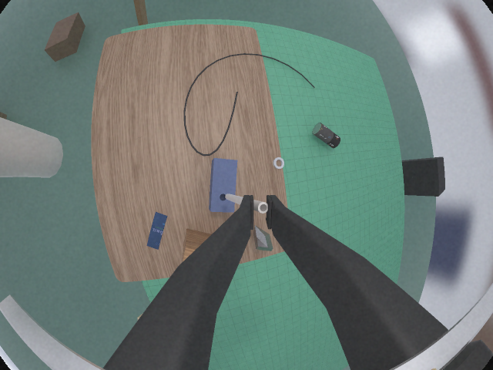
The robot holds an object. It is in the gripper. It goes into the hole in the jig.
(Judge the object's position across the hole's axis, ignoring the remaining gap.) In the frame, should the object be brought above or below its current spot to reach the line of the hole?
Below
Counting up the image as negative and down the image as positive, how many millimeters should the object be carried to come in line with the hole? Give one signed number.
+3.2 mm
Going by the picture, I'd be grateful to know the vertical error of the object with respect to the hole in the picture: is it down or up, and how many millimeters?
Up, 3.2 mm
